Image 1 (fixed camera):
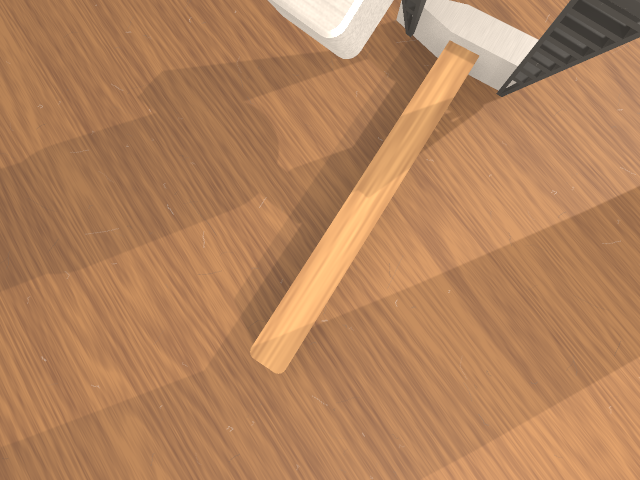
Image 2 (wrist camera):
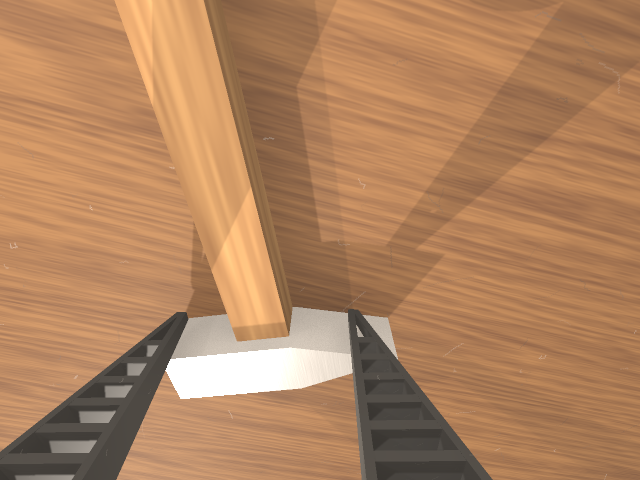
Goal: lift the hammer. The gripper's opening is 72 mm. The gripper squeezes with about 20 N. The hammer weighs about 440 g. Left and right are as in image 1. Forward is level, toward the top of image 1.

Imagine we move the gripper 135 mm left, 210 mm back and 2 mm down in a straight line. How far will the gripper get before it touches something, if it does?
All the way
